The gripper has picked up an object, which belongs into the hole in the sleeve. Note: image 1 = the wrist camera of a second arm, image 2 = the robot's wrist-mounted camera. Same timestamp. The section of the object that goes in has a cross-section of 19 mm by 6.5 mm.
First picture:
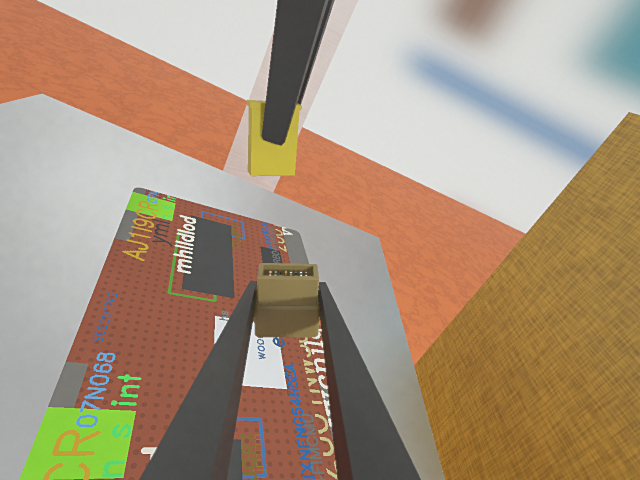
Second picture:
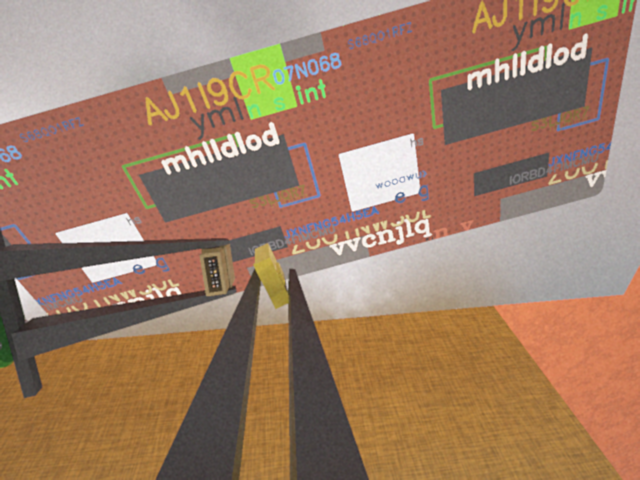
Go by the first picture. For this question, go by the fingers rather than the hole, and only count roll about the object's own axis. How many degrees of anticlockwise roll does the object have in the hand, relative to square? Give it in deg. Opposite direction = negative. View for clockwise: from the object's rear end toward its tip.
+27
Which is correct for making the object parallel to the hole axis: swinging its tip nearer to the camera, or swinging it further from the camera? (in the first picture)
further
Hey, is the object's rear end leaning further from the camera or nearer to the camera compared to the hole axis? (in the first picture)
further
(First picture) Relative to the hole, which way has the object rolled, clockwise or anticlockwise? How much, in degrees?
anticlockwise, 17°
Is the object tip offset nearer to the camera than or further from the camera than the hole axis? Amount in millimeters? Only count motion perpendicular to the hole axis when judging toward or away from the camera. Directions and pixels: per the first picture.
further, 32.3 mm
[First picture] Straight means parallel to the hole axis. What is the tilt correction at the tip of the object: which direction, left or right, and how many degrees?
Right, 2°
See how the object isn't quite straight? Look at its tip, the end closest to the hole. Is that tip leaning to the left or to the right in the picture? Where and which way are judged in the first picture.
Left
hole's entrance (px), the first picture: (288,270)
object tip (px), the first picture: (271,173)
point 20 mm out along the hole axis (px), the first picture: (289,224)
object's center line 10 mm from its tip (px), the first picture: (272,150)
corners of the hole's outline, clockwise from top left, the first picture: (263,264), (313,265), (314,276), (262,275)
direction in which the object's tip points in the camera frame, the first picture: [-0.11, 0.90, 0.43]
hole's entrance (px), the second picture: (213,274)
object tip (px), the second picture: (270,263)
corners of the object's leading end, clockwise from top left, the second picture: (255,248), (267,242), (284,278), (272,284)
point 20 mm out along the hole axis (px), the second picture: (206,285)
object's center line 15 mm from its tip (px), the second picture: (271,273)
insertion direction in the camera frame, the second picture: [-0.13, -0.17, 0.98]
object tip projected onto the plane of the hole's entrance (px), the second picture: (270,251)
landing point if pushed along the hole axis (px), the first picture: (271,231)
